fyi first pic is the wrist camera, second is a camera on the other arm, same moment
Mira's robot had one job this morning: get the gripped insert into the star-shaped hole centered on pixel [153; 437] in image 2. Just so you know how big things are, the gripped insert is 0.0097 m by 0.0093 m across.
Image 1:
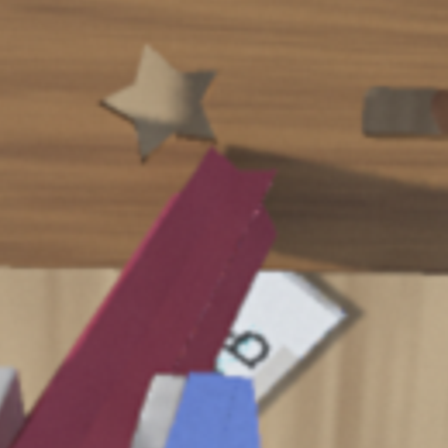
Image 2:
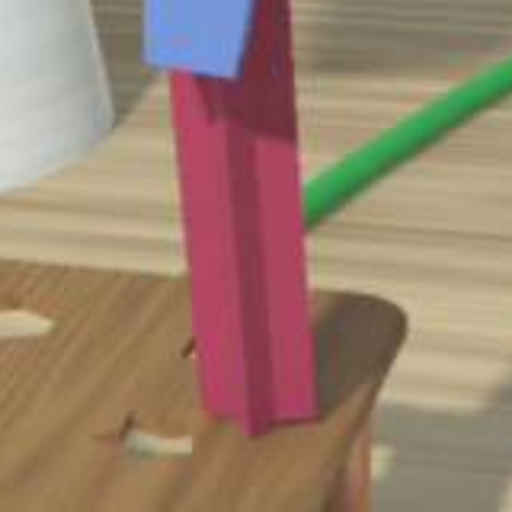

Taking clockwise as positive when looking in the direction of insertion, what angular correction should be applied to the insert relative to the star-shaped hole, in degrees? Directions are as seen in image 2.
4°

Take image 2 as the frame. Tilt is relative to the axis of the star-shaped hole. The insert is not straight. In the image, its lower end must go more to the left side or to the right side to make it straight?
left

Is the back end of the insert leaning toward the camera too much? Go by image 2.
Yes

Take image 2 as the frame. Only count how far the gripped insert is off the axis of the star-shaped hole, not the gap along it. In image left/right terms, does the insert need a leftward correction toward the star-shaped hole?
Yes

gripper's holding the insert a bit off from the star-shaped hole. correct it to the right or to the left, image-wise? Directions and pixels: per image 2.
to the left

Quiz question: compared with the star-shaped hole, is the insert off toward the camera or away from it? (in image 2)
Away from it

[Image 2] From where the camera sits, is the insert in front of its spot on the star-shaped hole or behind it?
behind
